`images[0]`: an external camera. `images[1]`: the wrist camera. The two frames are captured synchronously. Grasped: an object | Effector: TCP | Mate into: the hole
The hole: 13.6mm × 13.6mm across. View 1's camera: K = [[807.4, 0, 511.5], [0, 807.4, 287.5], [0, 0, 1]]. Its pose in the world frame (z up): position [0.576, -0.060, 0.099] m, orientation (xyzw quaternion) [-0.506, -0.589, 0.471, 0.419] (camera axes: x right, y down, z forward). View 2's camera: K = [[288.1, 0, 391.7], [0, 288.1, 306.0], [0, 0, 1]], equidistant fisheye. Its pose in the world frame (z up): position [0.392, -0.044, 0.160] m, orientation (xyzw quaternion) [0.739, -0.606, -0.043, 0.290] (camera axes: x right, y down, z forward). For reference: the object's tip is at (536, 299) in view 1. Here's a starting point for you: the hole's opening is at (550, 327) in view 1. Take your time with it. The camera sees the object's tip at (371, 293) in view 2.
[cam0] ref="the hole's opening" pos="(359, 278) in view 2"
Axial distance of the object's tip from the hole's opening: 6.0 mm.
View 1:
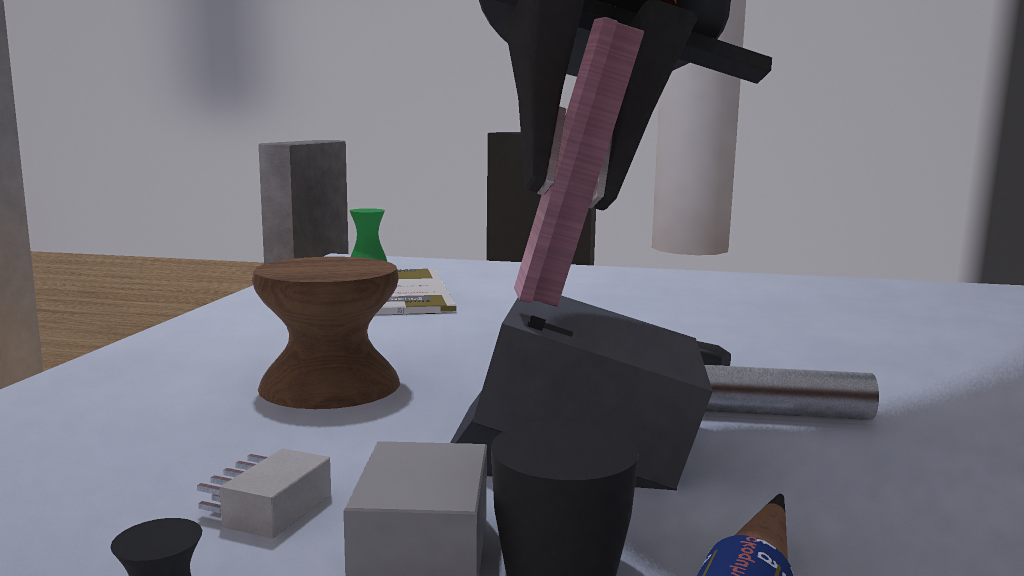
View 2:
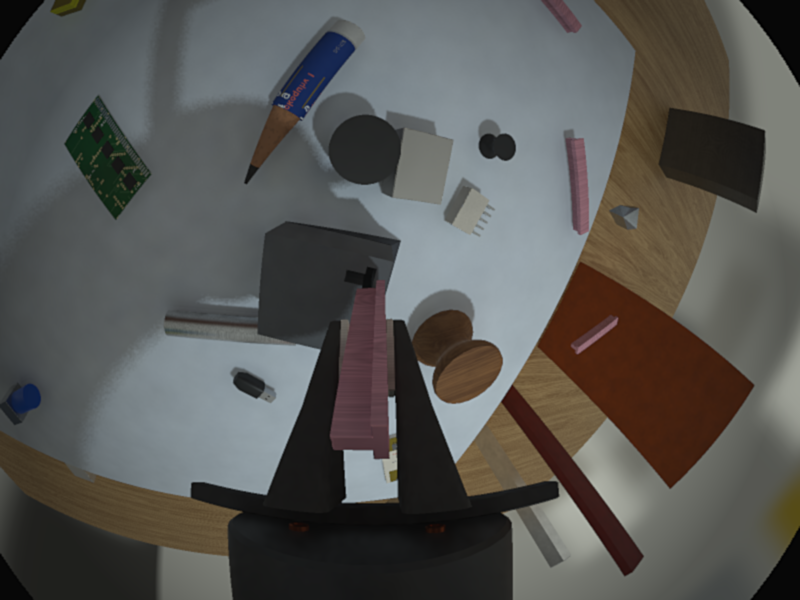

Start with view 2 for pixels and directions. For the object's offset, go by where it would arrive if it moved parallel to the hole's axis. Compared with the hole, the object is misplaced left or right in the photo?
Right
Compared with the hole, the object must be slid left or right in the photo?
Left
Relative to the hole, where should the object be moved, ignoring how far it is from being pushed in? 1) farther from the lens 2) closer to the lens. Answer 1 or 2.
2
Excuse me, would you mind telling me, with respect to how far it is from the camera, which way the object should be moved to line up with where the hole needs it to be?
Nearer the camera
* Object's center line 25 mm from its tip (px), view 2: (369, 319)
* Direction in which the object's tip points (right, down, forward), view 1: [-0.28, 0.93, 0.23]
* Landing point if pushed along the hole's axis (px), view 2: (371, 288)
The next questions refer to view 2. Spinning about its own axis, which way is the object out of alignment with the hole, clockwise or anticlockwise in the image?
It's out anticlockwise.
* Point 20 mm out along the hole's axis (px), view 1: (570, 264)
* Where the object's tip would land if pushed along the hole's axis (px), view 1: (530, 317)
